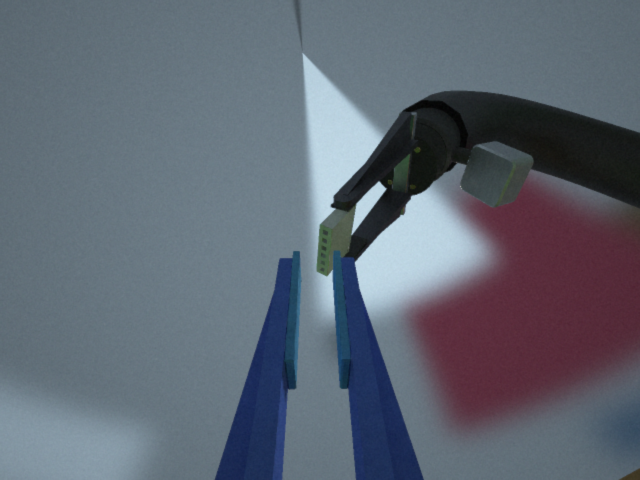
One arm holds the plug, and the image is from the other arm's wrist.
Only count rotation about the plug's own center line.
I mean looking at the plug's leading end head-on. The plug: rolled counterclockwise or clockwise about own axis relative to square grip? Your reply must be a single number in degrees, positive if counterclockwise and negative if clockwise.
-8.0
